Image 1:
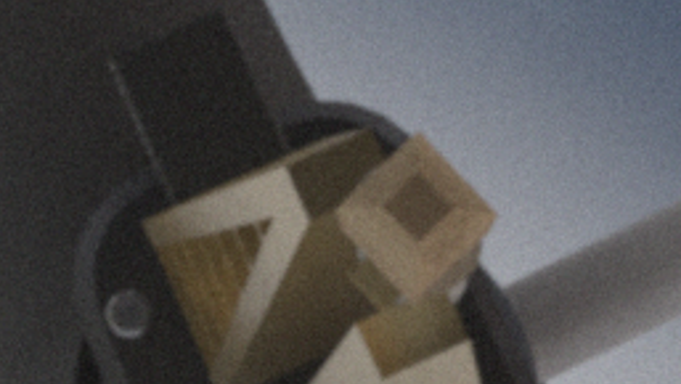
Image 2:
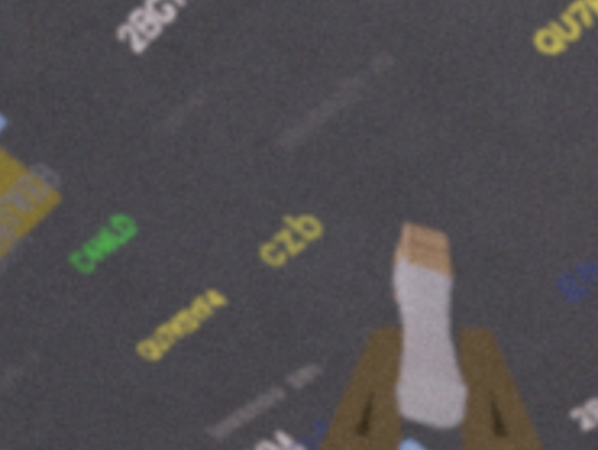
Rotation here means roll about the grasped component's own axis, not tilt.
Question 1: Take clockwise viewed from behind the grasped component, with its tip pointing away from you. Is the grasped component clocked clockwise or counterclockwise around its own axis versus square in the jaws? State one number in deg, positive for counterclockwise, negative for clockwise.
-19

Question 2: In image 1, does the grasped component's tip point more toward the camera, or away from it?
toward

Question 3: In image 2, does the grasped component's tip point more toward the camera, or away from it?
away

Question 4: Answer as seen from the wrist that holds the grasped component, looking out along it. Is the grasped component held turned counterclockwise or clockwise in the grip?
clockwise

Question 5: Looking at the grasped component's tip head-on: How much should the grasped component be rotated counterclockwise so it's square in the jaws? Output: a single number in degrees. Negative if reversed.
-19
